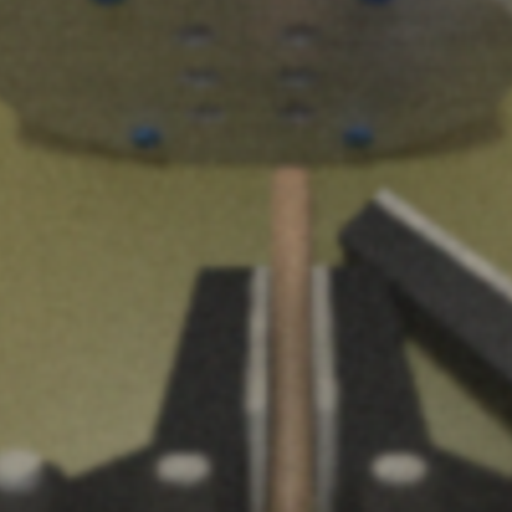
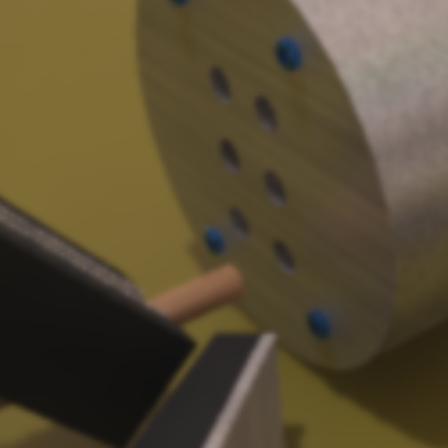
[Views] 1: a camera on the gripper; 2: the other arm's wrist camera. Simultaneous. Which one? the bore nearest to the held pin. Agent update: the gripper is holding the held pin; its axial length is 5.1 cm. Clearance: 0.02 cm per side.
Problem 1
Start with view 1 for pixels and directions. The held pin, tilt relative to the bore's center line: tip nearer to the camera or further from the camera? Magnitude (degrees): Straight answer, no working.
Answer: Further, 1°
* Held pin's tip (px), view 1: (291, 171)
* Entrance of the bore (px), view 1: (297, 113)
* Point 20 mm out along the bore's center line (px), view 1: (297, 259)
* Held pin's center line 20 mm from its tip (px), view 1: (291, 318)
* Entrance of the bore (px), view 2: (283, 257)
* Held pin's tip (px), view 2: (238, 280)
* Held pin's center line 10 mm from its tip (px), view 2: (180, 306)
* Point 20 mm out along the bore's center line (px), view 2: (169, 312)
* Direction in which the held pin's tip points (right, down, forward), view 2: [0.73, -0.35, 0.59]
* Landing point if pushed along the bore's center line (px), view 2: (281, 259)
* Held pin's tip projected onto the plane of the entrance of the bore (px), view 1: (291, 116)
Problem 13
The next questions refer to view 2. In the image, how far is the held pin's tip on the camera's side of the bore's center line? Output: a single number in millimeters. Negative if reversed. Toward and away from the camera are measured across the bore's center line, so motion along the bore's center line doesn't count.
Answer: -1.1
